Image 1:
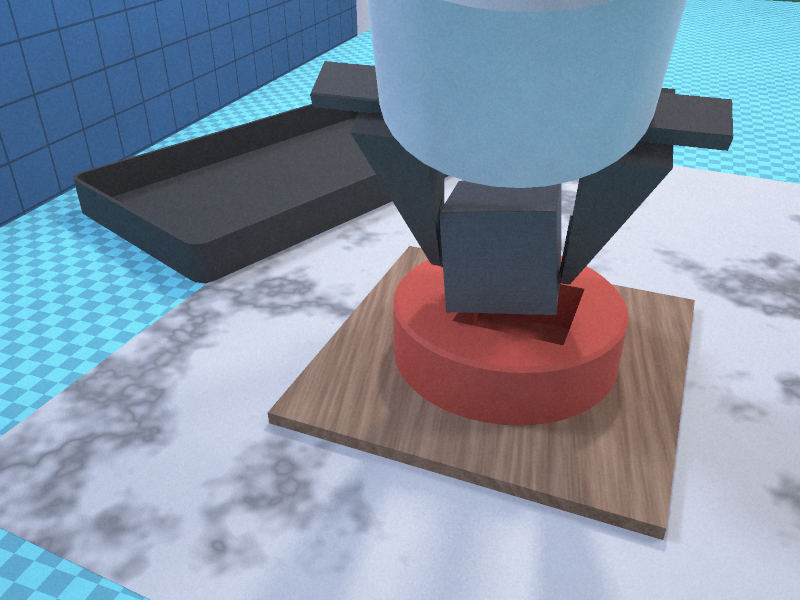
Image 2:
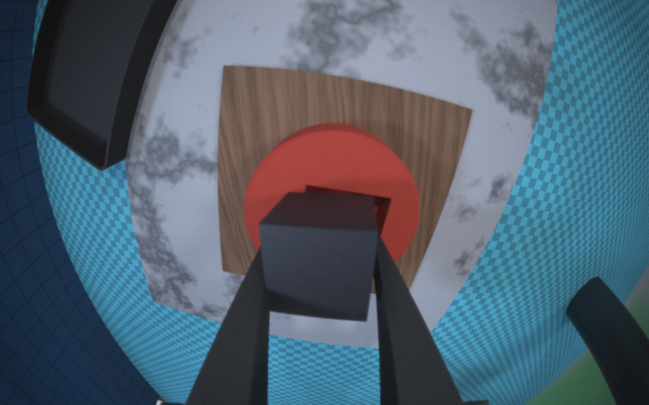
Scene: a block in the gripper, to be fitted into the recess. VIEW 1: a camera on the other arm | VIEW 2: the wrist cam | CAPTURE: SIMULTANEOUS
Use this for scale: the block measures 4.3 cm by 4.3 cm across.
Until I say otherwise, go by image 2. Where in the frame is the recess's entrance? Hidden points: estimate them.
(341, 228)
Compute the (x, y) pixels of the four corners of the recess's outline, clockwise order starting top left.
(305, 184), (391, 198), (371, 265), (296, 255)
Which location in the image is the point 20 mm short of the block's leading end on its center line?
(324, 251)
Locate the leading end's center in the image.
(329, 232)
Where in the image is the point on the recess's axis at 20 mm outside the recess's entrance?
(342, 250)
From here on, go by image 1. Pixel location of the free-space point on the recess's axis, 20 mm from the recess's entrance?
(525, 262)
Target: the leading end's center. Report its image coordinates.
(506, 291)
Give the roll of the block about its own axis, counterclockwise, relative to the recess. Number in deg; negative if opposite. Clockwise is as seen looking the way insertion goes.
9
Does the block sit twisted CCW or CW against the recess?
It sits twisted 9° CCW.
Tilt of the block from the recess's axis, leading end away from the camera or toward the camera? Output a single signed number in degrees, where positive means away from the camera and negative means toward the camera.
-7
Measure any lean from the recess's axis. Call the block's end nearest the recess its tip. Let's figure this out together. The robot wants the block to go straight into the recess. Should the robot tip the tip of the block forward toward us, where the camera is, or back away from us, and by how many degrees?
Back away from us, 7 degrees.
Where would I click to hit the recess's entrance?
(520, 304)
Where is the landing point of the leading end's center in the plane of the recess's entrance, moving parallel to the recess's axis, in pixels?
(505, 301)
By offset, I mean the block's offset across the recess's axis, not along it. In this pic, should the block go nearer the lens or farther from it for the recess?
Nearer
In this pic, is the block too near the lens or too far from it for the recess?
Too far
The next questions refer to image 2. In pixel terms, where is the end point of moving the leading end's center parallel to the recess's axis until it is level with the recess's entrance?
(329, 227)
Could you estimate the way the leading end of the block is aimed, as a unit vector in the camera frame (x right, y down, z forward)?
[0.14, -0.32, 0.94]
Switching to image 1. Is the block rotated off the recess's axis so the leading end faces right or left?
right
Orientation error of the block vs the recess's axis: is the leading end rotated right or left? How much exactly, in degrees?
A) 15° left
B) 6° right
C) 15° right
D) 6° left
B
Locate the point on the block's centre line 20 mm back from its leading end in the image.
(504, 246)
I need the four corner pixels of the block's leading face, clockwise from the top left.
(463, 271), (561, 272), (556, 315), (446, 312)
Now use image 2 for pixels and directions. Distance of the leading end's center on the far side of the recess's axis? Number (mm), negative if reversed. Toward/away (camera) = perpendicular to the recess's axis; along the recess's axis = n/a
-0.9
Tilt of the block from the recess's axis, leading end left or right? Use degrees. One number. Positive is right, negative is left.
6
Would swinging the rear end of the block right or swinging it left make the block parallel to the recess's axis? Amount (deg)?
6° right
